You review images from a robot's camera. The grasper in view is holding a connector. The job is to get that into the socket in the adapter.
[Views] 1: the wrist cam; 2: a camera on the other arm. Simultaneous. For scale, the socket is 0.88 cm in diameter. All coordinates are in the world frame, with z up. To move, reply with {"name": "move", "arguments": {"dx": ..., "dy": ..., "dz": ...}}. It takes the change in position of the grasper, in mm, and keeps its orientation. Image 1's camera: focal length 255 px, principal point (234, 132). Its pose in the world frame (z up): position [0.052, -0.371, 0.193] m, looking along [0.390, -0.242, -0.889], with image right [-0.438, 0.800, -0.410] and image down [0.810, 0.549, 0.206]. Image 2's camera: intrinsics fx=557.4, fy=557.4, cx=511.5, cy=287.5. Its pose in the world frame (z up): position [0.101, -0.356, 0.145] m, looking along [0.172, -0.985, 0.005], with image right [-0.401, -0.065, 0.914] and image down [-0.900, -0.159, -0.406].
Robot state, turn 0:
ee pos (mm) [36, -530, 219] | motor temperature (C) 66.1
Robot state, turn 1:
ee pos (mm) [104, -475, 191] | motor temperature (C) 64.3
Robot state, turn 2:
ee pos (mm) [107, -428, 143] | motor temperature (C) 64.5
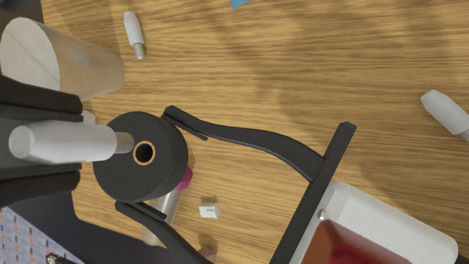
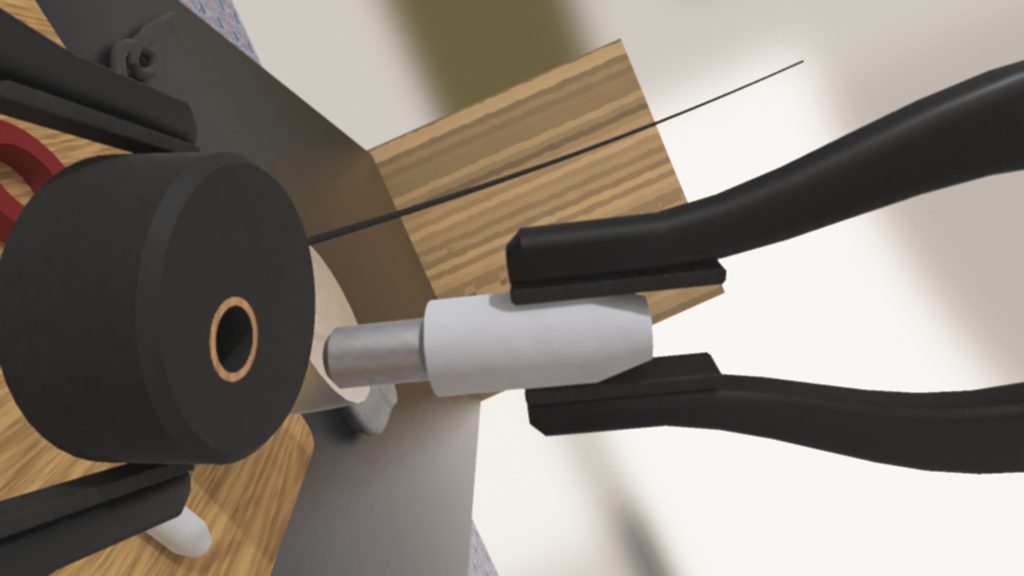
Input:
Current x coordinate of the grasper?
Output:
107 mm

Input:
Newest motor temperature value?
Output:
64.5 C
